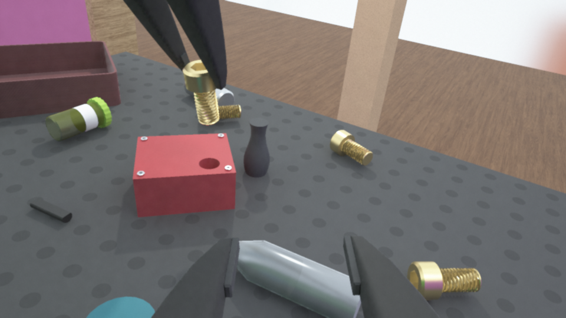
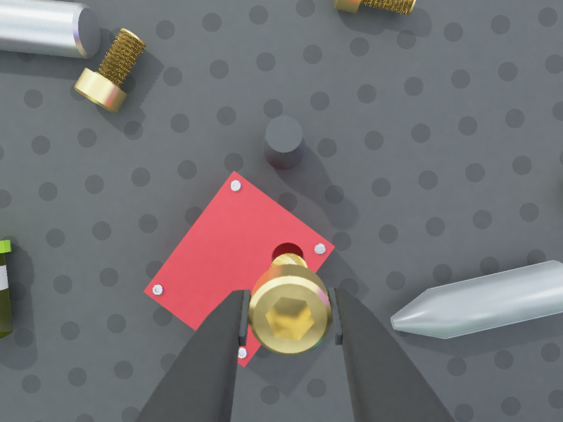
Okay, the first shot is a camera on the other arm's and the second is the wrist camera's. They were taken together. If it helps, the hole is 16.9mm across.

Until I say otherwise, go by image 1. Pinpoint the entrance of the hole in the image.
x=209, y=163
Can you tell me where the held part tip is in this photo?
x=209, y=119
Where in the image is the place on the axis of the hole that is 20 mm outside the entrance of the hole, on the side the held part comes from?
x=209, y=142
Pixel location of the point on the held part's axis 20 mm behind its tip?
x=205, y=96
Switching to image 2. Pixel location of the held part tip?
x=288, y=271
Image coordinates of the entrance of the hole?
x=287, y=259
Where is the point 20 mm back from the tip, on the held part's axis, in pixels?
x=289, y=289
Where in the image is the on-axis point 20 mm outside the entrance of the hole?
x=288, y=264
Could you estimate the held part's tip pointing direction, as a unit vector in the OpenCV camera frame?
[0.01, -0.16, 0.99]
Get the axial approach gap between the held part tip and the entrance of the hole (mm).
39.5
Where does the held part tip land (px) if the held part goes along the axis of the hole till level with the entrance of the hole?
x=287, y=258
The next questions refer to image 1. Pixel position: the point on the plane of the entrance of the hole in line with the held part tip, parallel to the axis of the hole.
x=209, y=163
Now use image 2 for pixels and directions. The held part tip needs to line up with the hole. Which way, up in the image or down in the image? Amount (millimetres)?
0.2 mm down
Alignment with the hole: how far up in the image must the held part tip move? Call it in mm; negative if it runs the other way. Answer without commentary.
-0.2
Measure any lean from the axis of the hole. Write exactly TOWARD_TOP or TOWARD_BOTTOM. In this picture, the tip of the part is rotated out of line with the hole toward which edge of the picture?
TOWARD_TOP
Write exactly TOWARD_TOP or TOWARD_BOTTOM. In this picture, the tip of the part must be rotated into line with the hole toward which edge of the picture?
TOWARD_BOTTOM
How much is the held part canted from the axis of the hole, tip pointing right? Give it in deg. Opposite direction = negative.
0
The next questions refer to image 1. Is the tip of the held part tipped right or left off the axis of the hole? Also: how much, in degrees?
7° right
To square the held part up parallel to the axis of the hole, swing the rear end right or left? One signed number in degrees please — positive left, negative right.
-7
